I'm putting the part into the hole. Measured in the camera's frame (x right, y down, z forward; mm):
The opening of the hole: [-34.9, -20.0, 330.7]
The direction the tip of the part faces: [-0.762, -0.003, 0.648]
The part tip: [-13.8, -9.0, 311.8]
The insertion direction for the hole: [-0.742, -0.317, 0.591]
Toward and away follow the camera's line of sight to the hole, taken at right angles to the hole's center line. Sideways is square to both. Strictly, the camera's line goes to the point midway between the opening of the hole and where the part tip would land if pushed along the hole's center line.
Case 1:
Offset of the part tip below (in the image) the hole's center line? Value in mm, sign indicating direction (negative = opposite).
1.8

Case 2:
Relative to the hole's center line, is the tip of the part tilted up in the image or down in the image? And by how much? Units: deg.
17° down

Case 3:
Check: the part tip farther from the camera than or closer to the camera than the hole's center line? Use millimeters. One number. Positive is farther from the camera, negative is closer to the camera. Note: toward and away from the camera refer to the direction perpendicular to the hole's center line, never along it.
-1.2

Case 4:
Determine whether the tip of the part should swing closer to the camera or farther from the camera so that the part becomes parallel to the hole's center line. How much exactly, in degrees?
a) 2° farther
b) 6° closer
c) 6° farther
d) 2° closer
b
